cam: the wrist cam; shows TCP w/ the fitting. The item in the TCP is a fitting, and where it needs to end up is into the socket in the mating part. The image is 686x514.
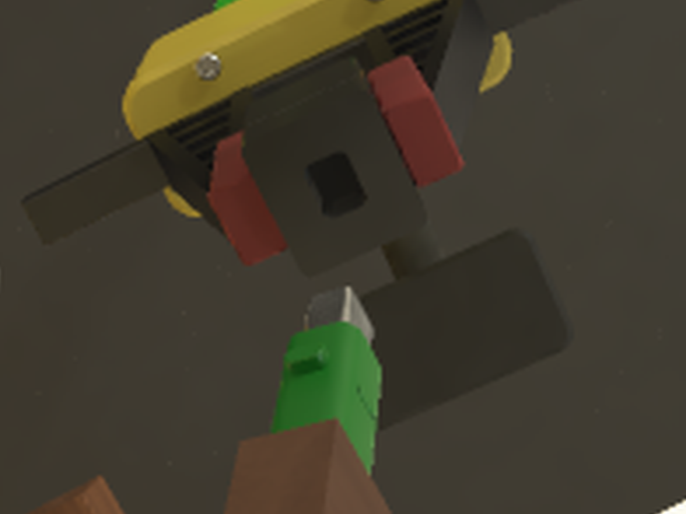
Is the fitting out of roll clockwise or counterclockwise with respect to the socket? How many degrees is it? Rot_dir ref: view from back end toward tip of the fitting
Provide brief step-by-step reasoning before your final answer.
Across its tip, its midline runs from (320, 319) to (363, 308)
Matched to the socket, that would run from (321, 320) to (363, 307)
So it's rolled about 2° clockwise
Answer: Clockwise, 2°
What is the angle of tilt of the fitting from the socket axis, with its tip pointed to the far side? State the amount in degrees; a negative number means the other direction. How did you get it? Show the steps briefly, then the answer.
Tip at (341, 313)
20 mm back along its center line: (323, 438)
If it were straight, that would be at (352, 391)
The difference has a component of 46.4 px to the far side
At about 9.01 px/mm, that's 46.4 / 9.01 = 5.1 mm
Its back end leans asin(5.1 / 20) = 15° that way, so its tip points to the near side
Answer: -15
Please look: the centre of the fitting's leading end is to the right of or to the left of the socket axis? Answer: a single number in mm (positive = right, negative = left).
-1.7
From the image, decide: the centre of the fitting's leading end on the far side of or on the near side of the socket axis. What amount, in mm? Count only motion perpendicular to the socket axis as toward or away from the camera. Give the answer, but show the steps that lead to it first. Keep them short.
Tip at (341, 313), socket at (335, 185)
Gap along the axis ≈ 27.1 mm
Pushed straight in, it lands at (330, 236)
Its miss has a component of 49.6 px to the far side
Scale that way ≈ 7.22 px/mm
Offset = 49.6 / 7.22 = 6.9 mm
Answer: Far side, 6.9 mm
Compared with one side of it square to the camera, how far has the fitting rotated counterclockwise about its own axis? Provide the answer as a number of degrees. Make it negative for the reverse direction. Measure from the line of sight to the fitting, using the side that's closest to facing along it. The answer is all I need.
30
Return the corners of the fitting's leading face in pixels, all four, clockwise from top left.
(307, 296), (350, 283), (375, 331), (333, 342)
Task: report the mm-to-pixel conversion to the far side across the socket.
7.3
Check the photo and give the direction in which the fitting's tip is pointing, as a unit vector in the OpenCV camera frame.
[0.12, -0.63, 0.77]
